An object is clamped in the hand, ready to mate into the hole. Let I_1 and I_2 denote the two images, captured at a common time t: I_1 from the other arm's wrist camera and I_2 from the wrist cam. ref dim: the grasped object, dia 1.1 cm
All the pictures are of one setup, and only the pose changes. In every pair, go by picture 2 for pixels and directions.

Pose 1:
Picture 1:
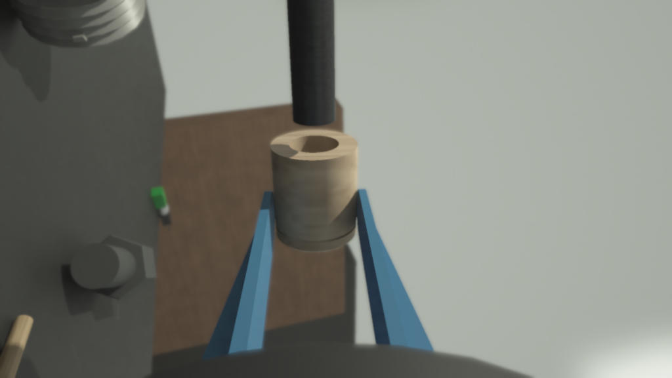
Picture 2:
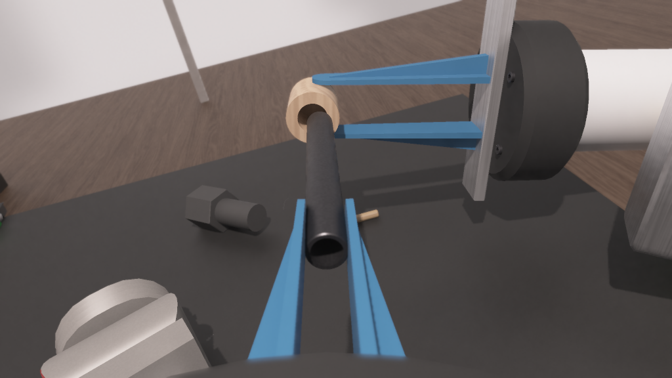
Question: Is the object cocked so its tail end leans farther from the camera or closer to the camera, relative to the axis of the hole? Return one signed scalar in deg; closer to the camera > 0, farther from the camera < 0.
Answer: -0.4
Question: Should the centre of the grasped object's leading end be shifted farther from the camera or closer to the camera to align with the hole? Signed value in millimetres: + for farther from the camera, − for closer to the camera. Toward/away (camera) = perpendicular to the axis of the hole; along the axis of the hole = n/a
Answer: +0.3
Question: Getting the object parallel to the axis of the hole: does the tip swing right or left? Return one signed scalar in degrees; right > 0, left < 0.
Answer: +1.1
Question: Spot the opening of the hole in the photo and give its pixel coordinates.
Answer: (312, 118)

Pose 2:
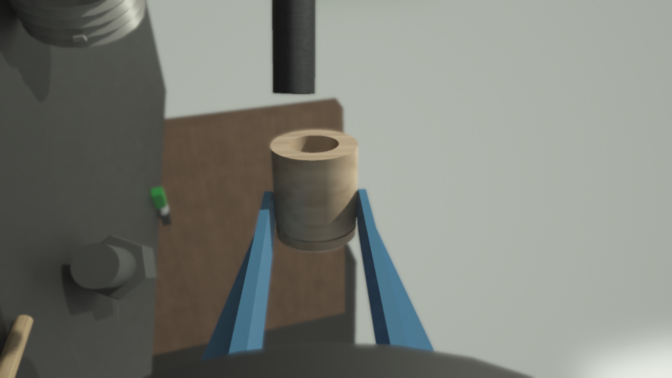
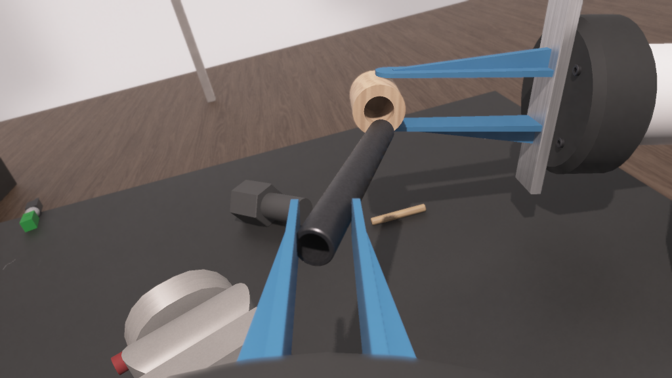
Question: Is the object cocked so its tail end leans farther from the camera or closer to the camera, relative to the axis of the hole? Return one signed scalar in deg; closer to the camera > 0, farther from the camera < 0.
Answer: +7.3
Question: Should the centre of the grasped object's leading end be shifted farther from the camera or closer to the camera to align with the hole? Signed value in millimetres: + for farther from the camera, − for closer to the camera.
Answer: -4.5
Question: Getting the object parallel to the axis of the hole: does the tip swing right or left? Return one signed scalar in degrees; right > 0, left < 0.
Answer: -15.0
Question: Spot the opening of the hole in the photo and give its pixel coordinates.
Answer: (379, 111)

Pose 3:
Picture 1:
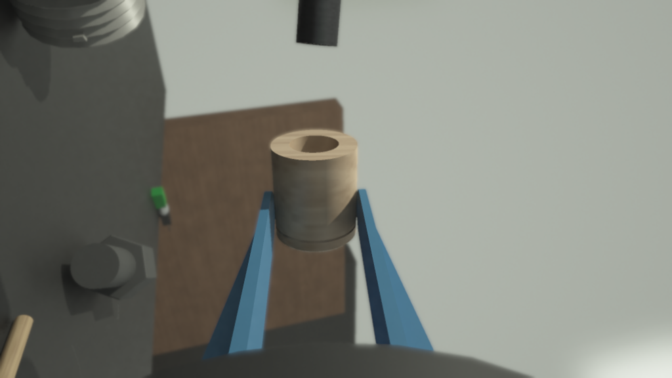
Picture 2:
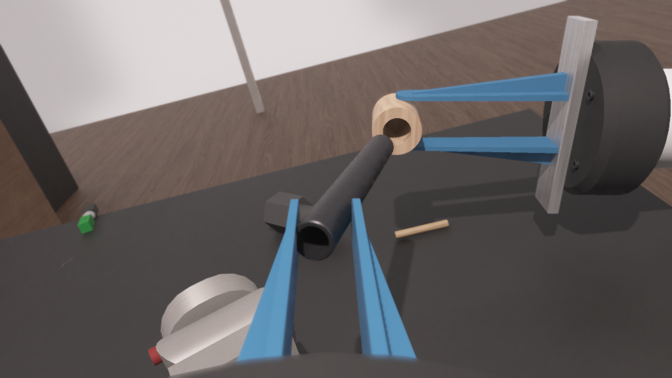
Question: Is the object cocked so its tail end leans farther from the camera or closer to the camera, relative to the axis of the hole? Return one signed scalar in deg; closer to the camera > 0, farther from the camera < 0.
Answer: +7.0
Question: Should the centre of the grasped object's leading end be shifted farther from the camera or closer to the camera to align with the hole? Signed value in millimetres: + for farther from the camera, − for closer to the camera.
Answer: +2.1
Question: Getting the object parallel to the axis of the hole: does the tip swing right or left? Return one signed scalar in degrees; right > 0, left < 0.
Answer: -10.3
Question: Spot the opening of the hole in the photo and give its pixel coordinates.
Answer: (396, 131)
